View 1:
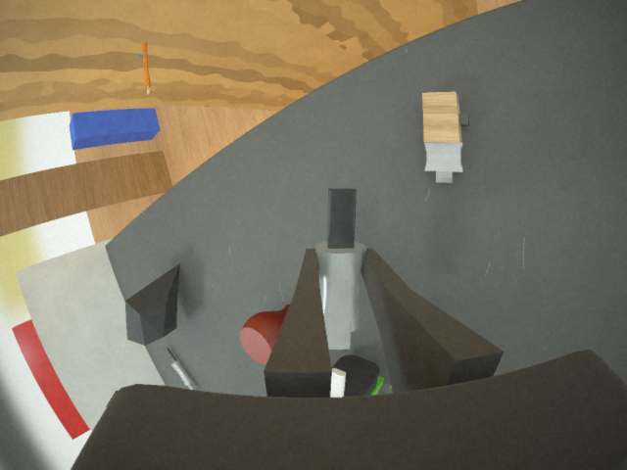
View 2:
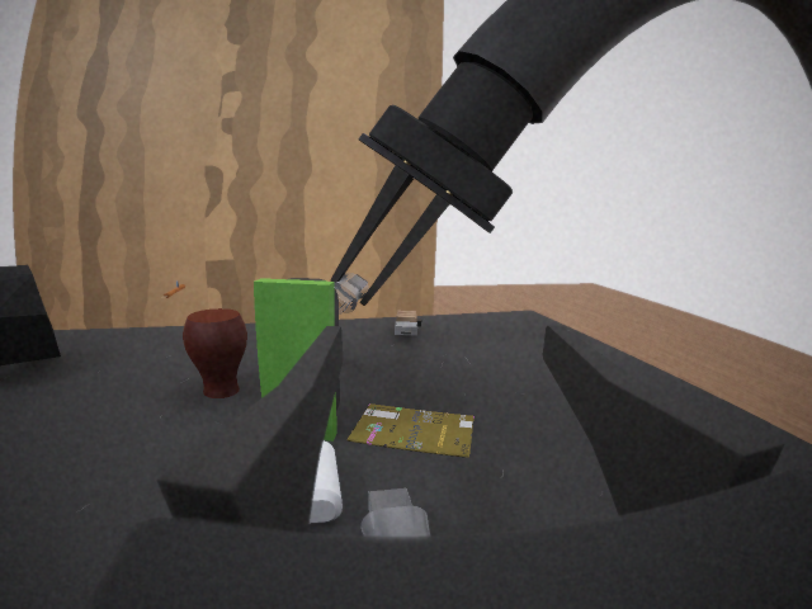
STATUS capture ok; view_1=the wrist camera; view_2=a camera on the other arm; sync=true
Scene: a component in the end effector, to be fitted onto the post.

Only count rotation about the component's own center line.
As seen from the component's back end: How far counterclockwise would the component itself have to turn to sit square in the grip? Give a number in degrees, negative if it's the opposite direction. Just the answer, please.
0

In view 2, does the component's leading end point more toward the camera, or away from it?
toward

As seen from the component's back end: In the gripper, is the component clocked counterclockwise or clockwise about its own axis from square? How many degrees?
0°

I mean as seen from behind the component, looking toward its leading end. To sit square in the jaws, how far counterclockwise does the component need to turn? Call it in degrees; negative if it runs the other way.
0
